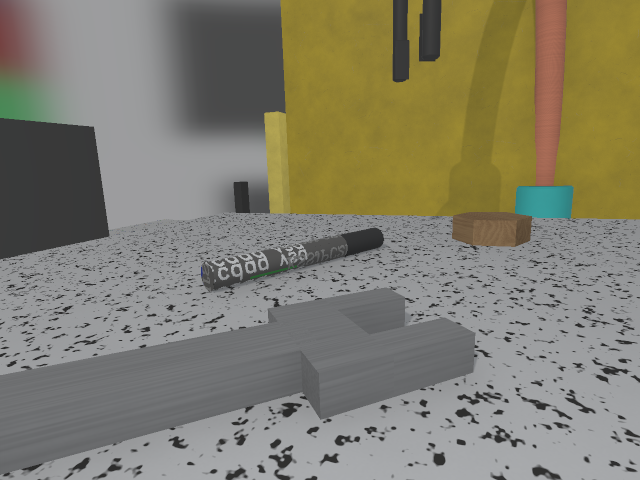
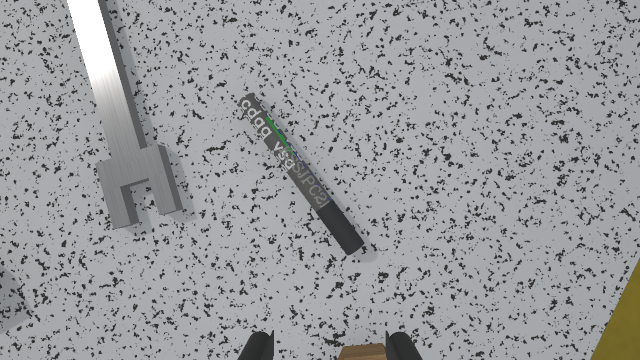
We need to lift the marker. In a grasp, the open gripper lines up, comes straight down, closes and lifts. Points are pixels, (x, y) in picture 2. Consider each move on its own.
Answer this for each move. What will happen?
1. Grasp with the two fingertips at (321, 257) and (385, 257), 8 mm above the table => It slips out as the fingers close.
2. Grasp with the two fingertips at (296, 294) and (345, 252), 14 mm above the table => A finger hits the marker on the way in.
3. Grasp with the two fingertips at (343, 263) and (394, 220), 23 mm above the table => The fingers miss it, and close on air.
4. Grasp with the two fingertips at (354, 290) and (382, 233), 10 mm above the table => The fingers miss it, and close on air.
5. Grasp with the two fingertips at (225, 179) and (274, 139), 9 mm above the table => A finger hits the marker on the way in.
